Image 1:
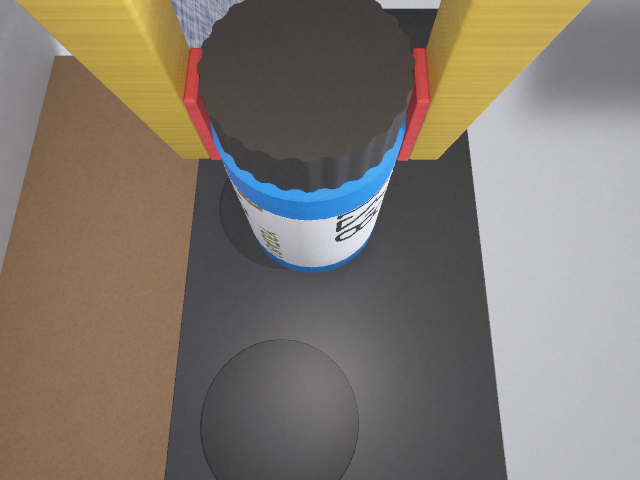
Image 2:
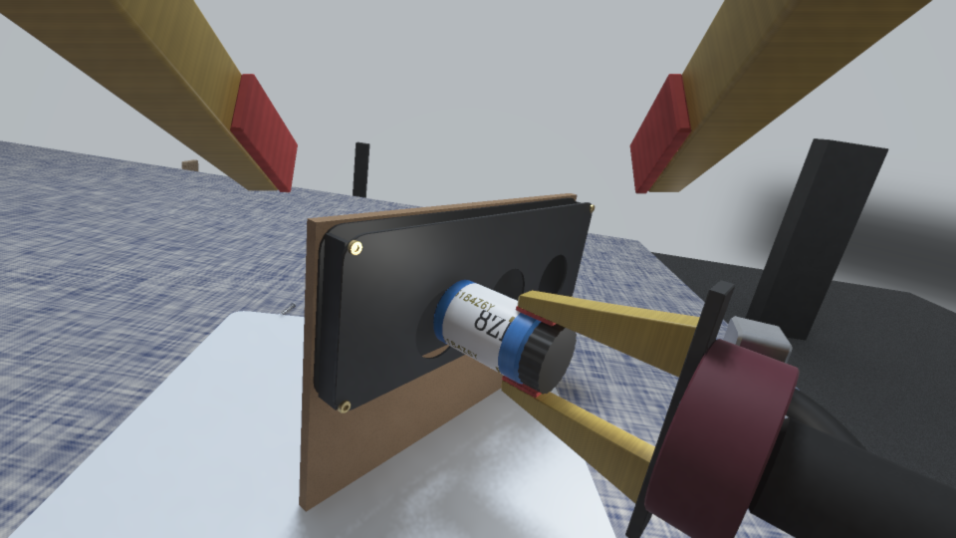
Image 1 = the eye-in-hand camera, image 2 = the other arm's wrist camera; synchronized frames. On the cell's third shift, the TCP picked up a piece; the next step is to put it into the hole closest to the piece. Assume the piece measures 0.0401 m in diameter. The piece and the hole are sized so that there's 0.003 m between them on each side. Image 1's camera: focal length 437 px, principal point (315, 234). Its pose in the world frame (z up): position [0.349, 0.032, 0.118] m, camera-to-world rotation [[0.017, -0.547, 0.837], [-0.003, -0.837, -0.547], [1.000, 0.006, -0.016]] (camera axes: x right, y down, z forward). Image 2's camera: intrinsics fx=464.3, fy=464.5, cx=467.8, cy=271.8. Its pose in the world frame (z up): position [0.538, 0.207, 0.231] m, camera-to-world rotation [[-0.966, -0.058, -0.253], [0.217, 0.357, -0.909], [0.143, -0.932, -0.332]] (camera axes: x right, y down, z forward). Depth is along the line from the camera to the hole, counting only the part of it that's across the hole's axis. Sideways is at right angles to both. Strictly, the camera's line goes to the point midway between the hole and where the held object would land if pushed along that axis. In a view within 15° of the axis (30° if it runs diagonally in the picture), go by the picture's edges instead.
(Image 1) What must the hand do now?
Shift the piece 8.2 mm to the left and 6.4 mm further from the camera. Then guide it straight in.
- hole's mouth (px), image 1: (286, 203)
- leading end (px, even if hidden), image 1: (313, 215)
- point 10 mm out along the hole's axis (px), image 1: (284, 191)
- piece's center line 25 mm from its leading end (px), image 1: (311, 181)
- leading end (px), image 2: (454, 309)
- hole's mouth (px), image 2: (443, 323)
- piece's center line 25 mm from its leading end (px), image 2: (486, 325)
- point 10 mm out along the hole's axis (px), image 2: (455, 330)
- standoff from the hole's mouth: 2.8 mm
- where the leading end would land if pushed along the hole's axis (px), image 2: (450, 308)
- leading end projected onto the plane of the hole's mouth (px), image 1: (313, 218)
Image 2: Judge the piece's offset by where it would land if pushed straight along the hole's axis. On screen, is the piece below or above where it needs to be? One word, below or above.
above
